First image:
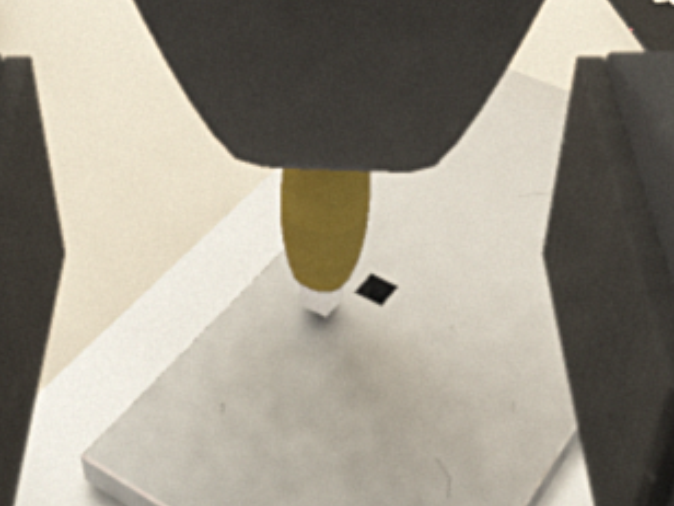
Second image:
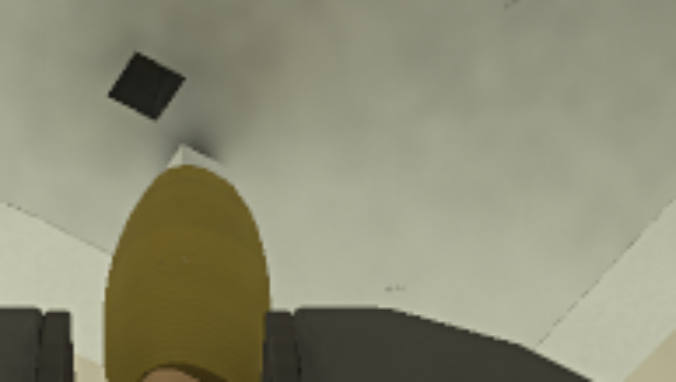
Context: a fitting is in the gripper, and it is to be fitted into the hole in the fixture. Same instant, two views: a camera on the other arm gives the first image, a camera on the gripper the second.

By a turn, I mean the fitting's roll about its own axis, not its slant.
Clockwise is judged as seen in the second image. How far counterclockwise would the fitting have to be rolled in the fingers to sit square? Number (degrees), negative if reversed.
30
